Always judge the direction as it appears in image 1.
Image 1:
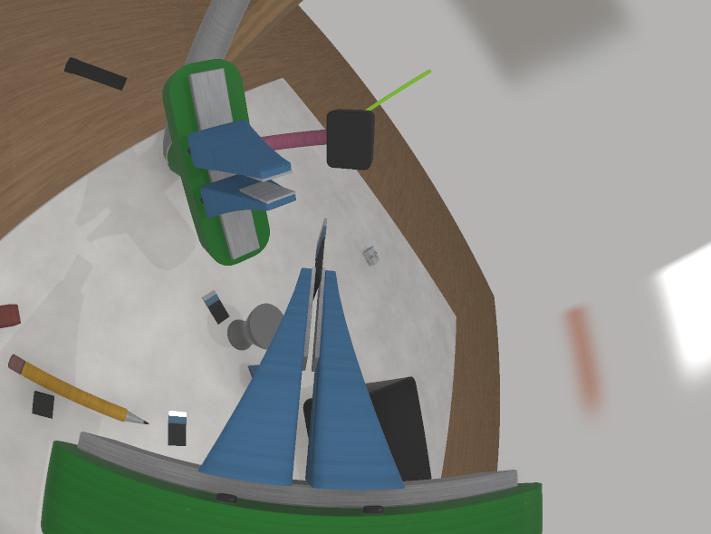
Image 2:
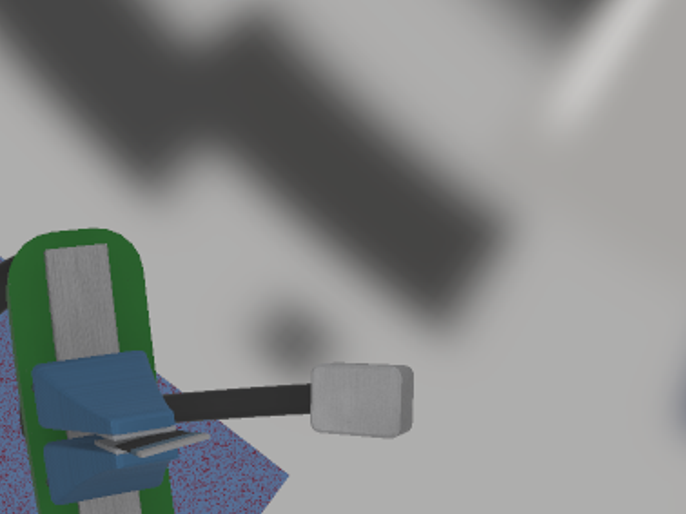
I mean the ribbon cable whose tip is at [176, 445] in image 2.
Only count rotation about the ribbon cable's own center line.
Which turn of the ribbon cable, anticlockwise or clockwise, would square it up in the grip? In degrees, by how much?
6° anticlockwise
